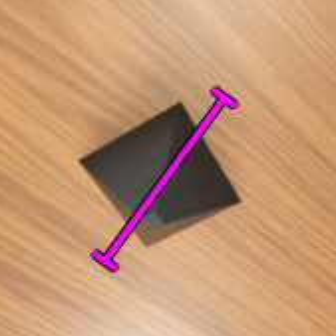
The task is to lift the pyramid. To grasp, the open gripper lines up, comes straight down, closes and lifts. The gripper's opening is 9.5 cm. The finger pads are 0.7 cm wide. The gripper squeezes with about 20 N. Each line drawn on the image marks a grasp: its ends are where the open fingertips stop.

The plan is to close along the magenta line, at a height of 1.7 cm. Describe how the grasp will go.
It slips out of the fingers as they lift.
